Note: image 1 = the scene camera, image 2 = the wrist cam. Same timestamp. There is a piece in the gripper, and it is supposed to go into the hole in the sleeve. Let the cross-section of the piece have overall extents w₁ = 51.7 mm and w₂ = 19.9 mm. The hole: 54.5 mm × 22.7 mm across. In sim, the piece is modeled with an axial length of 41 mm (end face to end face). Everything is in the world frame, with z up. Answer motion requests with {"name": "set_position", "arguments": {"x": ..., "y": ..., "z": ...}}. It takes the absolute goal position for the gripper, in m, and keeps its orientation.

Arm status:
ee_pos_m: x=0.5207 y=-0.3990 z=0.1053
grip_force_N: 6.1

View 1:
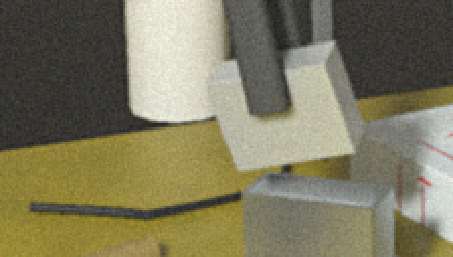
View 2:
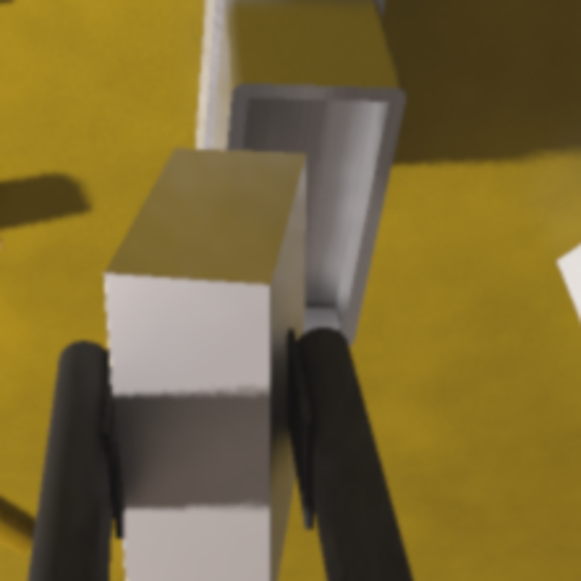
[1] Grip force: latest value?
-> 6.1 N
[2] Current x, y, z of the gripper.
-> x=0.5207 y=-0.3990 z=0.1053
